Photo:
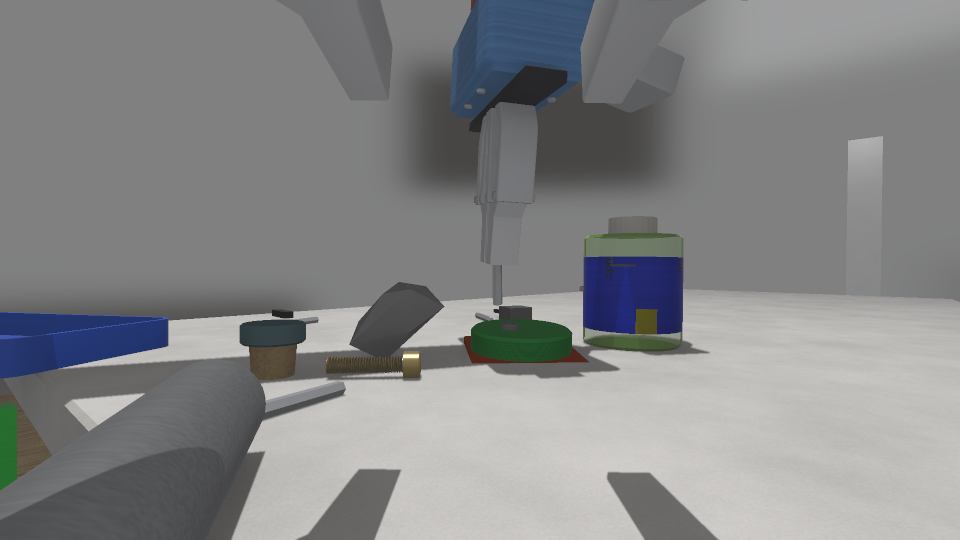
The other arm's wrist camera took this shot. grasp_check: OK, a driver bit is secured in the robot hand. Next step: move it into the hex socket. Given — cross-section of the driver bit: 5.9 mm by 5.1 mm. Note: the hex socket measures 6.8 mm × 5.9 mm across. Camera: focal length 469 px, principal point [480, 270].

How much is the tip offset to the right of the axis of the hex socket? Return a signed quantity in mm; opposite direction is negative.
-7.5

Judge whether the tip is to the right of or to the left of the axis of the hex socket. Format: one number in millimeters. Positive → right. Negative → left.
-7.5

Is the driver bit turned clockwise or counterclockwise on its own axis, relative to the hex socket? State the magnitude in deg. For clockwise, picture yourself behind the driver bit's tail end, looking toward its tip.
Hard to tell from this view: somewhere between 27° clockwise and 20° counterclockwise. I'd look again from closer, or from another side.

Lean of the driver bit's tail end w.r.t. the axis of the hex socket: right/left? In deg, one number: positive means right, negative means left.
-2

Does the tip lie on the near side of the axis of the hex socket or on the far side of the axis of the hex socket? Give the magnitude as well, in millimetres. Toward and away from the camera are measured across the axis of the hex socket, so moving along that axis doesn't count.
Unclear from this view: somewhere between 12.0 mm to the near side and 1.0 mm to the far side. I'd look again from closer, or from another side.
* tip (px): [497, 304]
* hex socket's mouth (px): [509, 323]
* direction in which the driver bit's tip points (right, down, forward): [0.02, 0.99, 0.10]

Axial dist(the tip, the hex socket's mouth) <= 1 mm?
no
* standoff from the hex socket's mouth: 11.4 mm
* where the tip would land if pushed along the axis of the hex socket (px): [497, 323]
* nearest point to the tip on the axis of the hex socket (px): [510, 304]
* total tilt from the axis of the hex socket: 2°
